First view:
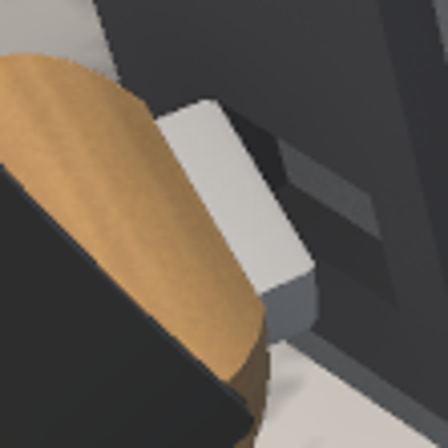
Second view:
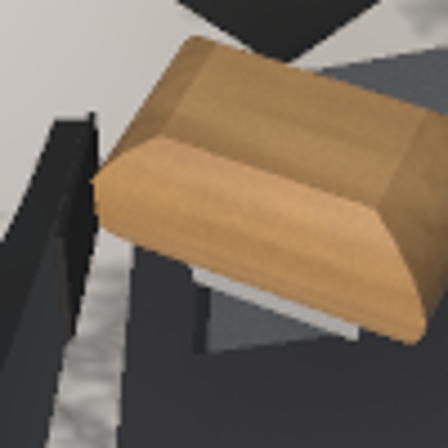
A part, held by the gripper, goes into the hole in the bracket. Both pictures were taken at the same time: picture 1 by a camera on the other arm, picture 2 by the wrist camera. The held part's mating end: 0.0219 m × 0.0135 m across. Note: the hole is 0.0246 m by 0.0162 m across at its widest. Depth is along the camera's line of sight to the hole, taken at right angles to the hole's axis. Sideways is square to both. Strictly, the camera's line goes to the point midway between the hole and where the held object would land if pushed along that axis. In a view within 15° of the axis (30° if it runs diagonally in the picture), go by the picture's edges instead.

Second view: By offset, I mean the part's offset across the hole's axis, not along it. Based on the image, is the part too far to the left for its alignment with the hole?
No
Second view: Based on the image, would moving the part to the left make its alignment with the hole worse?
No
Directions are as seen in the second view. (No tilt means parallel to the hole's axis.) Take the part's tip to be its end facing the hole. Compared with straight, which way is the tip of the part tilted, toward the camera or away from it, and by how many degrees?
Away from the camera, 5°
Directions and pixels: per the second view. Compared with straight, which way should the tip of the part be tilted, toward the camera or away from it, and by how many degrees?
Toward the camera, 5°
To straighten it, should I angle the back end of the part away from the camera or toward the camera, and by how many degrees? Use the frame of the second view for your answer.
Away from the camera, 5 degrees
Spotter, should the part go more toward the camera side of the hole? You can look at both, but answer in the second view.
No
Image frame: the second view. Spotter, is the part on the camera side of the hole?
Yes
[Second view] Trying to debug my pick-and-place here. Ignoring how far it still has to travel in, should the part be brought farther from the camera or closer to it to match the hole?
Farther
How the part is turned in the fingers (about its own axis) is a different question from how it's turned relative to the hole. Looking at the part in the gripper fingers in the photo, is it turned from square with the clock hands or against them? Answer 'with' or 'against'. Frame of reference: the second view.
with
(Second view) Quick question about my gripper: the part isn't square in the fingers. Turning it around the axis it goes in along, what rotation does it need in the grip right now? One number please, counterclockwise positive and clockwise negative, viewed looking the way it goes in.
24°
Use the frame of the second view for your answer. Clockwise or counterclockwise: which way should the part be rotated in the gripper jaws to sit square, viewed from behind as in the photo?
Counterclockwise
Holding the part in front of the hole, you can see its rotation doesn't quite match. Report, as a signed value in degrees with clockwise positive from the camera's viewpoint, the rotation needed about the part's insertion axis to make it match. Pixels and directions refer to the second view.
-24 degrees
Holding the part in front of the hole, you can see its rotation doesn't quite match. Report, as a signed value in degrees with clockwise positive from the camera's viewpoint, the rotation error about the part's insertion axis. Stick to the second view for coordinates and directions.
+24 degrees
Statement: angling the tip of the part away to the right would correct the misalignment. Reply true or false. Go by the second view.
true
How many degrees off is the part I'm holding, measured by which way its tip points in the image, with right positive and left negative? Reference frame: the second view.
-14°
